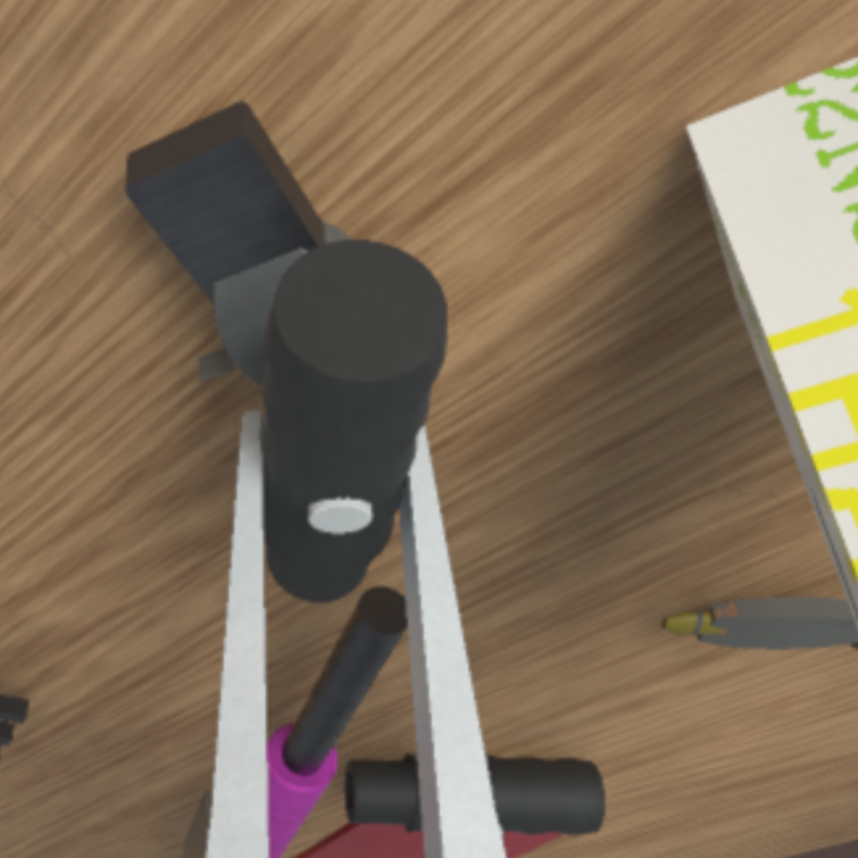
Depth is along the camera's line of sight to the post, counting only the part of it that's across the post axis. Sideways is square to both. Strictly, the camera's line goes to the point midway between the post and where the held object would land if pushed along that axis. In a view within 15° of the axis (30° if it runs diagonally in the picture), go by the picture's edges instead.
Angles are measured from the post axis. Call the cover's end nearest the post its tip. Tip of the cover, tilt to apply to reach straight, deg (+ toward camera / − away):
11.1°
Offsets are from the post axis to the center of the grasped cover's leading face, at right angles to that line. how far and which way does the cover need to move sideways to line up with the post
11.6 mm right
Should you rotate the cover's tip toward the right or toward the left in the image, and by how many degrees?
Toward the left, 4.9°
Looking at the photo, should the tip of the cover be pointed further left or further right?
It should be pointed further left.
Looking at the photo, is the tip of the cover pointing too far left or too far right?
It's pointing too far right.
